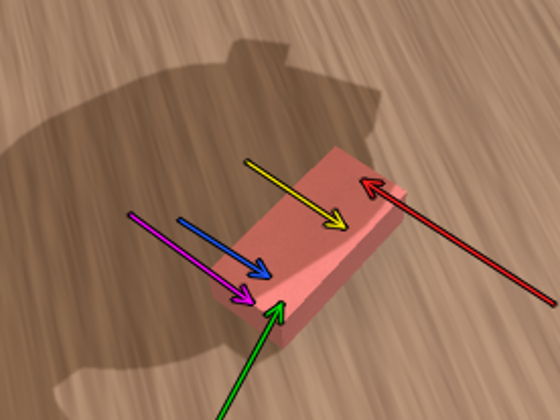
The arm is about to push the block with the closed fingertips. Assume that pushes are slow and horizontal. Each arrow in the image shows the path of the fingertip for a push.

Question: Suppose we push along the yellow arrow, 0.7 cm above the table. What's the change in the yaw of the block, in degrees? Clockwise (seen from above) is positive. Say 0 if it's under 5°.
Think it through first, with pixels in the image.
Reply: The push goes from (247, 162) to (344, 227).
In the image, it goes mostly right.
The center of mass is at (310, 244).
The push's line passes above the center of mass.
Pushing right, above the center of mass, turns it clockwise.
Answer: 44
